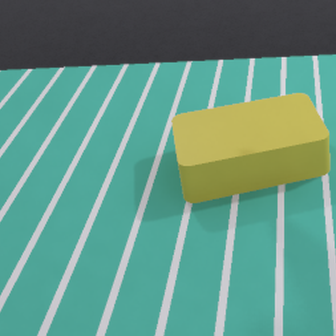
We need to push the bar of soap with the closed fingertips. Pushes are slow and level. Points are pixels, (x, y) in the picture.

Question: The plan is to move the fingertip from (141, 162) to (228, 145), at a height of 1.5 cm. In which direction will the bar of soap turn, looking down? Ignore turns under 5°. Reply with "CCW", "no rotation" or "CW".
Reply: no rotation
